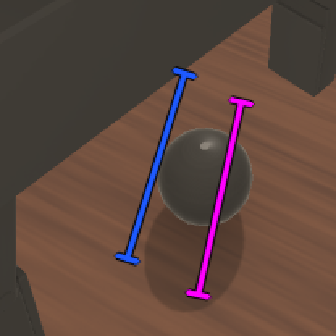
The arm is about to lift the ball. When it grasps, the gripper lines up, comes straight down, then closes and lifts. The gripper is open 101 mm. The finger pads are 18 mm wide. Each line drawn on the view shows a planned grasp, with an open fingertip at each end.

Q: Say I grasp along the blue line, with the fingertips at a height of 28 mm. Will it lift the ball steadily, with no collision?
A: No.
